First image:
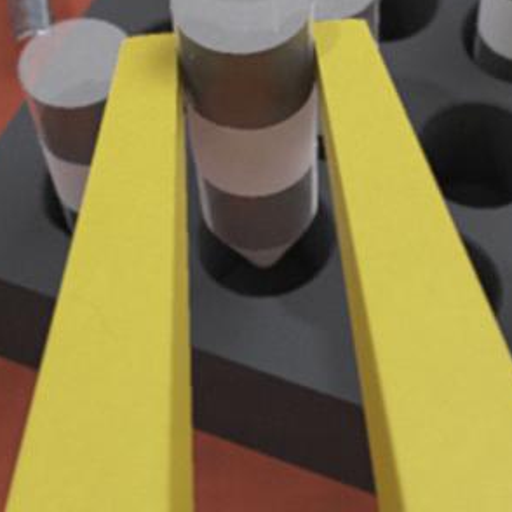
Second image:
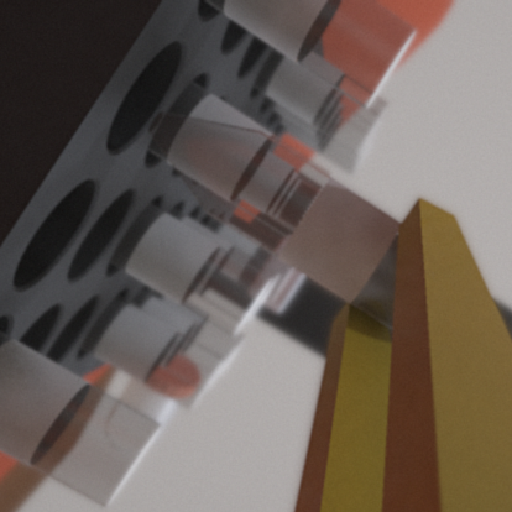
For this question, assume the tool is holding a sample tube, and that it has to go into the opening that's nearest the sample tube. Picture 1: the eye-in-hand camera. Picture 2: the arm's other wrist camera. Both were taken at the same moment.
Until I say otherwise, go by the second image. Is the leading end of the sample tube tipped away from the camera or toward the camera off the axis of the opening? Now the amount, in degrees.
toward, 1°
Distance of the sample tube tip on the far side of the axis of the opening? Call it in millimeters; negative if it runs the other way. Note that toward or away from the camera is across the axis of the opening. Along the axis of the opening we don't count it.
-4.0
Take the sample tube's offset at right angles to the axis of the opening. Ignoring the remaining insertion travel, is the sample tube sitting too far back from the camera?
No.
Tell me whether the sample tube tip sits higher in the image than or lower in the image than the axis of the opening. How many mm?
lower, 1.8 mm
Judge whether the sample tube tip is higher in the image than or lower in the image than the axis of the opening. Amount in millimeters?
lower, 1.8 mm
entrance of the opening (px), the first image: x=264, y=234
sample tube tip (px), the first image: x=264, y=254
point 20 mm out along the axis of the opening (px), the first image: x=254, y=124
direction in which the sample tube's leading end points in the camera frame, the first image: [-0.02, 0.62, 0.78]
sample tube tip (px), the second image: x=155, y=121
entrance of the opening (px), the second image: x=147, y=98
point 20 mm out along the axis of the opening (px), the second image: x=297, y=194
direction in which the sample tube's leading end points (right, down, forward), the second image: [-0.83, -0.53, -0.18]
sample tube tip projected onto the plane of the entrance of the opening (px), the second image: x=130, y=106
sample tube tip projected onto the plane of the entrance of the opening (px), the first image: x=265, y=269
